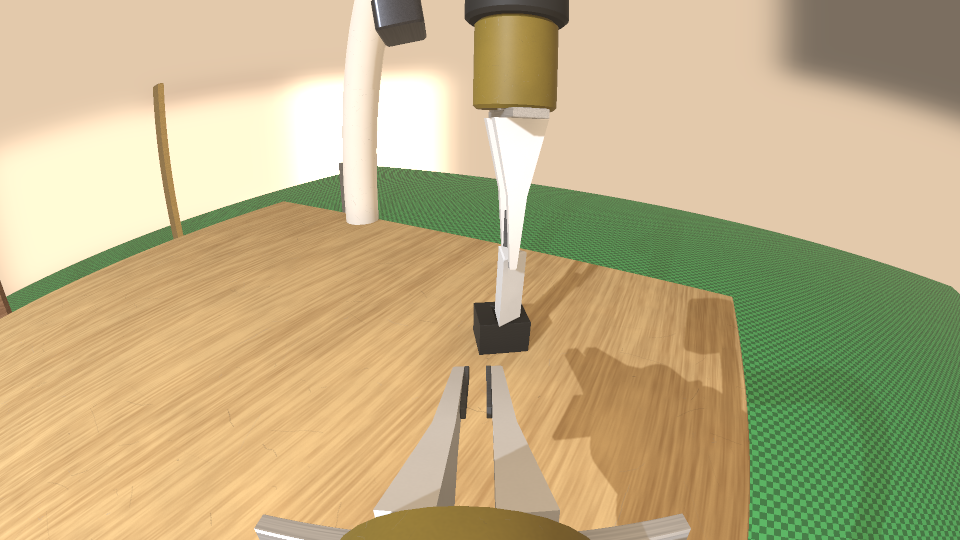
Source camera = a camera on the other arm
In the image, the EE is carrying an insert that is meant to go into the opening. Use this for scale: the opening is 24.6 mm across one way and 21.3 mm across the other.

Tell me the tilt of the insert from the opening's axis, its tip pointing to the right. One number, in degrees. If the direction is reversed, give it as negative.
-1.0
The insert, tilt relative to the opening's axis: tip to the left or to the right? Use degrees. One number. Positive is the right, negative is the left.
-1.0
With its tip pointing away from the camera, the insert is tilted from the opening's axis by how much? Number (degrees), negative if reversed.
7.5
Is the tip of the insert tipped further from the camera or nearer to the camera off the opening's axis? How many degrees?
further, 7.5 degrees
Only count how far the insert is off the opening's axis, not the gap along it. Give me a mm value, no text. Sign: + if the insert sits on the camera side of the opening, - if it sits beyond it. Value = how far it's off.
15
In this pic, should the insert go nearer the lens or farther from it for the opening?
Farther
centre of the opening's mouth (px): (501, 312)
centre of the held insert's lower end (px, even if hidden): (504, 318)
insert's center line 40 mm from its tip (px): (507, 278)
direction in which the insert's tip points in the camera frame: [-0.03, 0.85, 0.53]
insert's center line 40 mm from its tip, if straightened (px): (507, 274)
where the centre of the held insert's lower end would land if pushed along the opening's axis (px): (504, 321)
